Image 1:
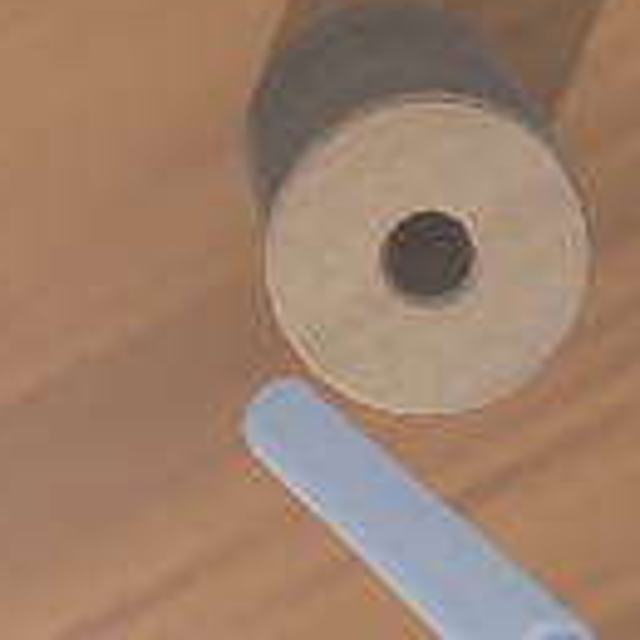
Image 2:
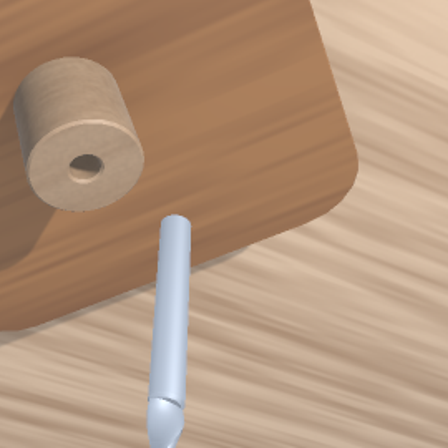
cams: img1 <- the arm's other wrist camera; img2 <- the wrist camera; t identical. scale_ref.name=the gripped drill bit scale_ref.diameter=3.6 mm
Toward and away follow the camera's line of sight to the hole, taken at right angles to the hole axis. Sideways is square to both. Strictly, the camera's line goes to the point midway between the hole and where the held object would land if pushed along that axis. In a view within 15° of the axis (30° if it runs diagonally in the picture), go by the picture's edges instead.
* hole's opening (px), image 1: [431, 256]
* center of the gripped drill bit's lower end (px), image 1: [279, 417]
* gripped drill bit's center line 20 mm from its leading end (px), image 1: [491, 612]
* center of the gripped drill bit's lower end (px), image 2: [176, 223]
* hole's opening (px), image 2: [85, 168]
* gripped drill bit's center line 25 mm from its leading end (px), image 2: [166, 406]
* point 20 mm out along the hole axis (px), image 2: [117, 279]
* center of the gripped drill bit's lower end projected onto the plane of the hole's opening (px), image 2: [149, 157]
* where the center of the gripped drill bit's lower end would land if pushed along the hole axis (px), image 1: [256, 297]

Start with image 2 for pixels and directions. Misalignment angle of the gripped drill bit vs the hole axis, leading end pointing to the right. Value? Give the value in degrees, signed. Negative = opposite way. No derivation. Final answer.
+18
